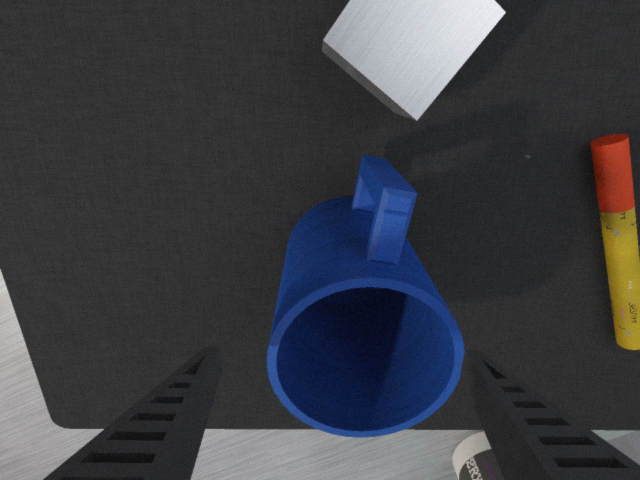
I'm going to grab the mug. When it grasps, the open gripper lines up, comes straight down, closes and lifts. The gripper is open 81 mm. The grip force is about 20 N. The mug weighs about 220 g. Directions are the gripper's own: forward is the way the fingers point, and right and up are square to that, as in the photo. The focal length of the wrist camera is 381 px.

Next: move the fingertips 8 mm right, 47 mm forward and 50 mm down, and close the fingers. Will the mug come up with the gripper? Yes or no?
No
